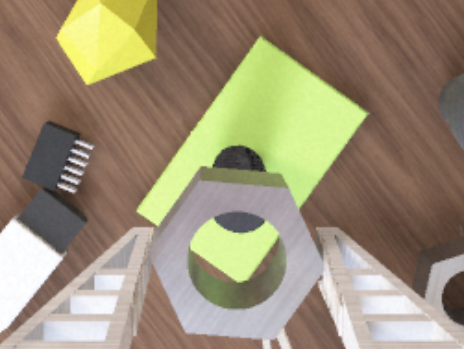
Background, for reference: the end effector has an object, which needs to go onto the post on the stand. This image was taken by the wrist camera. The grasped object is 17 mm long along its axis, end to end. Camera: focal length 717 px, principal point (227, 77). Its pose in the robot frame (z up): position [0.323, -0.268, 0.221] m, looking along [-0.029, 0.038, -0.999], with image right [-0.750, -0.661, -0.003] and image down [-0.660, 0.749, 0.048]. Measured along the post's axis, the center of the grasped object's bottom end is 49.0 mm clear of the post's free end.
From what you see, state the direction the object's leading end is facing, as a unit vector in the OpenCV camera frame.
[-0.02, -0.05, 1.00]
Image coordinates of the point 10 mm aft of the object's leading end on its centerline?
(235, 250)
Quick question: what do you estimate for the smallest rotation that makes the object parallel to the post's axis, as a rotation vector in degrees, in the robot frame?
[-1, 1, 0]
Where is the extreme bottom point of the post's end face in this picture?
(240, 231)
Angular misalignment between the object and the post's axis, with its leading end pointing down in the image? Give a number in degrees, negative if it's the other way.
0
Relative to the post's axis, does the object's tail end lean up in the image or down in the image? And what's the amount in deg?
0 degrees
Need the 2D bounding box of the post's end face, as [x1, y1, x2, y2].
[210, 171, 270, 231]
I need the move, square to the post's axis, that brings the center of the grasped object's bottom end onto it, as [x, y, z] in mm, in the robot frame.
[-3.3, 0.5, 0.0]
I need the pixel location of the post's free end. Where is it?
(240, 201)
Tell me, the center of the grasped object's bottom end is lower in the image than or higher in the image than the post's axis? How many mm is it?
2.5 mm higher
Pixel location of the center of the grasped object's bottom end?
(234, 238)
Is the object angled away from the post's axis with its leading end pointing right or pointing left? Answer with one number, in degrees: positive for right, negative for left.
-2
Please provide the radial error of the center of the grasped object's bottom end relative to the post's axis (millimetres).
3.3
